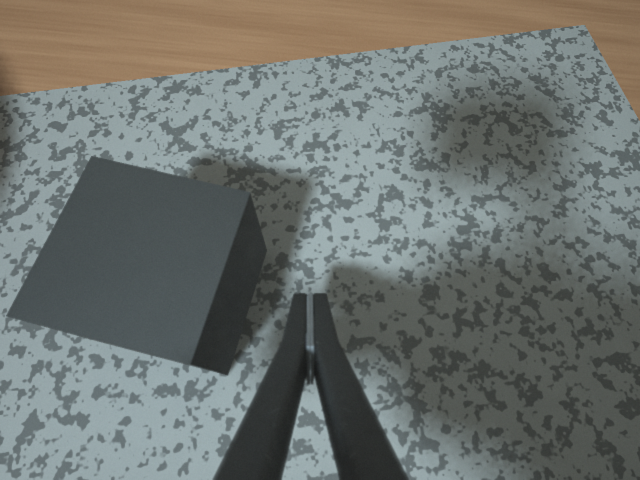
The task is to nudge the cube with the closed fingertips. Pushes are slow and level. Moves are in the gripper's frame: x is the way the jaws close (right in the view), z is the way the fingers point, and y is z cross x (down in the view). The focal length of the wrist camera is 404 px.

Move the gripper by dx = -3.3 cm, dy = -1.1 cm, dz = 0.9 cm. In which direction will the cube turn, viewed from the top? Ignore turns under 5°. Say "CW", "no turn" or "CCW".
CCW
